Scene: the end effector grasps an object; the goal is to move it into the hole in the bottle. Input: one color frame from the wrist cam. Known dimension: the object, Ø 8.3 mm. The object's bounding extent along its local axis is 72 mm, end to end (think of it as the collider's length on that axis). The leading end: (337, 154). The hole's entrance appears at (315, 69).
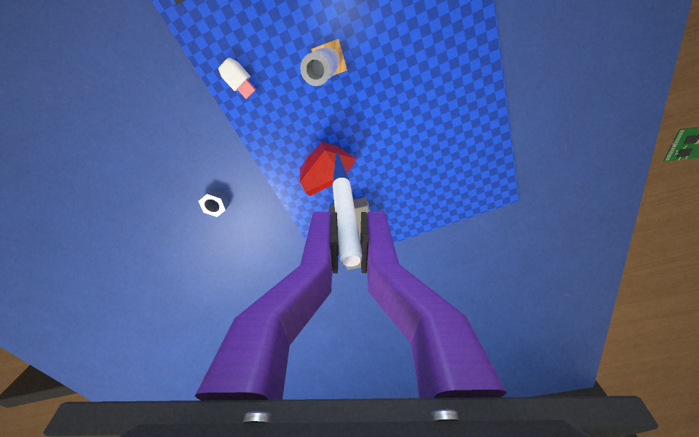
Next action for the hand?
Swing the object's rear end 6° left and 12° up in the image, pivoting on its leading end. Shift the object 1.1 cm left and 3.9 cm up in the image. Then guide it straight in.
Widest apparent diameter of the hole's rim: 20 px
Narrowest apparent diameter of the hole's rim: 18 px
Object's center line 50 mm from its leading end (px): (345, 217)
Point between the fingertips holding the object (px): (349, 228)
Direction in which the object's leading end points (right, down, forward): [-0.10, -0.69, 0.72]
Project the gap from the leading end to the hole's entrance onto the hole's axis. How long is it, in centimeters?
Hard to tell from nearly end-on: probably 0 to 1.5 cm. A side view would settle it.
